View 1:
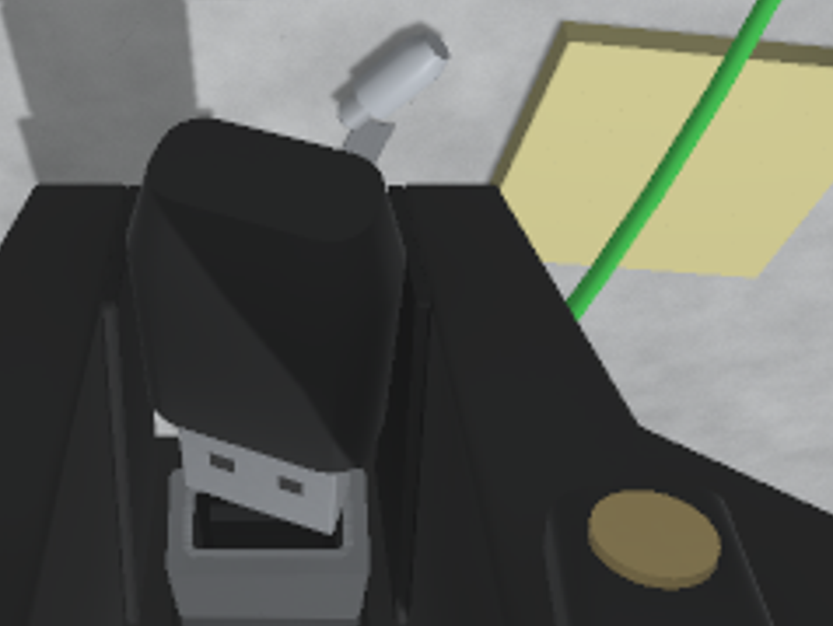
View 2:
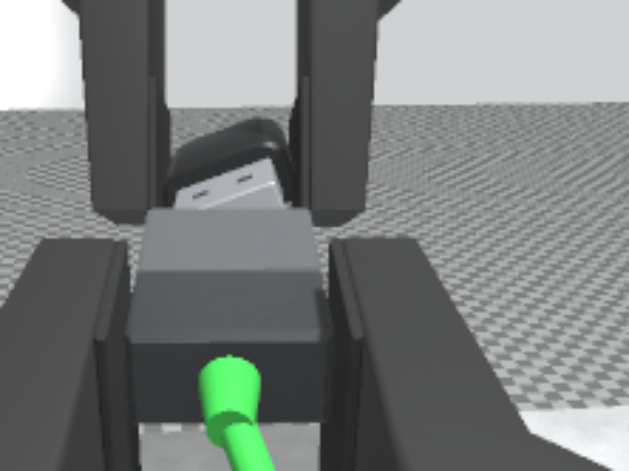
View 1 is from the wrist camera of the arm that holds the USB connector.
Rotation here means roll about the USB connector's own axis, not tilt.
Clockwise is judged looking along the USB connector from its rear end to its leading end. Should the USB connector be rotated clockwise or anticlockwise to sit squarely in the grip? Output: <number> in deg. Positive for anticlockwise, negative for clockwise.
20.3
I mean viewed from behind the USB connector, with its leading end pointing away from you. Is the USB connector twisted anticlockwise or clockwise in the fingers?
Clockwise
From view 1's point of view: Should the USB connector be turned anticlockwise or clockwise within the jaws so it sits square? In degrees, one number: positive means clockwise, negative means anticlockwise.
-20.3
